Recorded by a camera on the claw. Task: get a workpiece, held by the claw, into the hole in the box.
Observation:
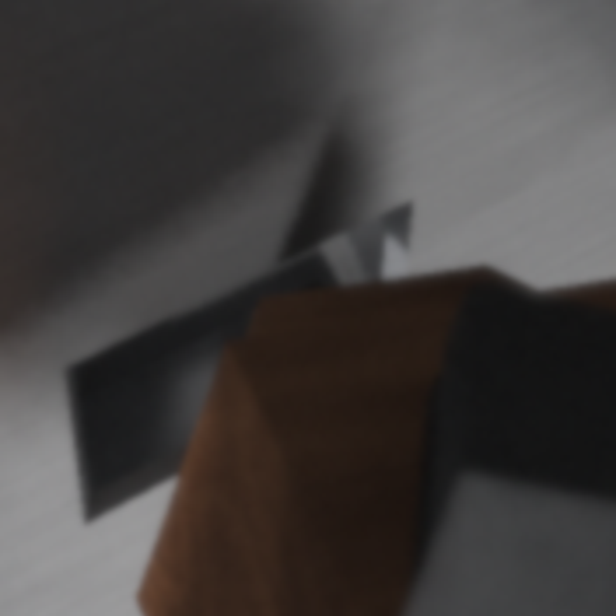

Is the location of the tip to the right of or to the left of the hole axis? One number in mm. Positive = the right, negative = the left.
5.8

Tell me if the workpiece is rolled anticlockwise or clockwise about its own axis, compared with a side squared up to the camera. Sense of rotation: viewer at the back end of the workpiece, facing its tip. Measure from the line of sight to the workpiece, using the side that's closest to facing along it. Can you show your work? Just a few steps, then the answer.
Across its tip, its midline runs from [241, 349] to [462, 312]
Square to the camera, that would run from [243, 387] to [466, 274]
So it's rolled about 32° clockwise
Answer: Clockwise

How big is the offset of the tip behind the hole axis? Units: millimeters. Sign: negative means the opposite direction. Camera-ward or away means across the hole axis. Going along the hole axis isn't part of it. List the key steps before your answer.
Tip at [356, 330], hole at [249, 362]
Gap along the axis ≈ 3.3 mm
Pushed straight in, it lands at [322, 292]
Its miss has a component of 6.5 px toward the viewer
Scale that way ≈ 8.88 px/mm
Offset = 6.5 / 8.88 = 0.7 mm
Answer: -0.7

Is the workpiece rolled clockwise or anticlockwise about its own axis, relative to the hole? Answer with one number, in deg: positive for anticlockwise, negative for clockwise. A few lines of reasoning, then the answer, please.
Across its tip, its midline runs from [241, 349] to [462, 312]
Matched to the hole, that would run from [237, 366] to [467, 296]
So it's rolled about 13° clockwise
Answer: -13

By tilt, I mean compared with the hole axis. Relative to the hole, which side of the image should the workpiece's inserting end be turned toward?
Left

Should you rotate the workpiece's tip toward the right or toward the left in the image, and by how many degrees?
Toward the left, 12°

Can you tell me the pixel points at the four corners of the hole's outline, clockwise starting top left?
[82, 371], [398, 217], [386, 354], [98, 508]

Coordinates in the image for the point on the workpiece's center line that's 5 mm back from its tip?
[391, 398]

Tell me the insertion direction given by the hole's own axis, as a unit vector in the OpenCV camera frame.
[-0.65, -0.65, 0.40]

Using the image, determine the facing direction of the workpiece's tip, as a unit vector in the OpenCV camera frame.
[-0.47, -0.75, 0.46]
